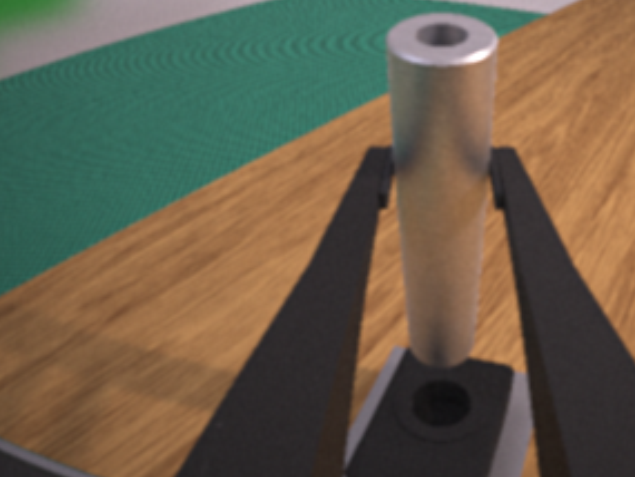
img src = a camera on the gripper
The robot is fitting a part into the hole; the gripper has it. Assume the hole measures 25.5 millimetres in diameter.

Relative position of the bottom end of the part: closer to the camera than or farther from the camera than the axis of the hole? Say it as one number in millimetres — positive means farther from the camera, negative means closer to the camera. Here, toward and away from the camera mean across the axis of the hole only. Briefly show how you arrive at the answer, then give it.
Leading end at [441, 339], hole at [440, 402]
Gap along the axis ≈ 33.5 mm
Pushed straight in, it lands at [441, 390]
Its miss has a component of 12.6 px farther from the camera
Scale that way ≈ 1.83 px/mm
Offset = 12.6 / 1.83 = 6.9 mm
Answer: 6.9
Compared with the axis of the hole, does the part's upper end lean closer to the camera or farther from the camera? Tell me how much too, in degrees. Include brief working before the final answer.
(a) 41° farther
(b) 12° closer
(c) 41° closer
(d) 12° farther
Leading end at [441, 339]
50 mm back along its center line: [441, 259]
If it were straight, that would be at [442, 237]
The difference has a component of 19.2 px closer to the camera
At about 1.88 px/mm, that's 19.2 / 1.88 = 10.2 mm
Its upper end leans asin(10.2 / 50) = 12° that way, so its leading end points farther from the camera
Answer: b
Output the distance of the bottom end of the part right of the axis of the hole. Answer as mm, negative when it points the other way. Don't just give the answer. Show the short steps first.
Leading end at [441, 339], hole at [440, 402]
Gap along the axis ≈ 33.5 mm
Pushed straight in, it lands at [441, 390]
Its miss has a component of 0.8 px right
Scale that way ≈ 2.39 px/mm
Offset = 0.8 / 2.39 = 0.3 mm
Answer: 0.3
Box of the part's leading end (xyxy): [409, 313, 474, 367]
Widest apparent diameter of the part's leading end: 65 px
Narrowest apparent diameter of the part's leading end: 54 px
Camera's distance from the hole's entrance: 23.1 cm
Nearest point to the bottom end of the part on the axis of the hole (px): [440, 352]
